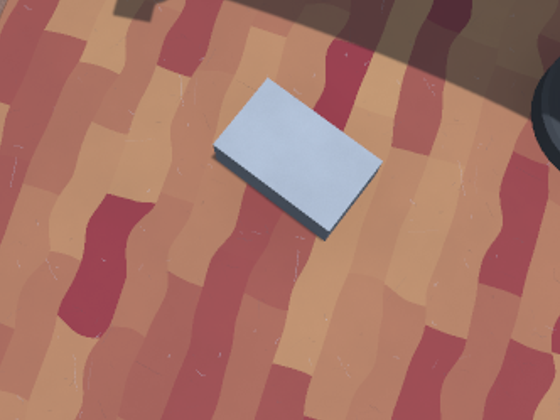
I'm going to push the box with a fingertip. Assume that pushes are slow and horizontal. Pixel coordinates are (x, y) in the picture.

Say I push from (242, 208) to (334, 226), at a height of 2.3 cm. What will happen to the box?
It slides, and turns counterclockwise by about 15° (seen from above).

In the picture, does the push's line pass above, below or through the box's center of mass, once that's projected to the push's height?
Below it

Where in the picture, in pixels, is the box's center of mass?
(296, 160)

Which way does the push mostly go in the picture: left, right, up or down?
right
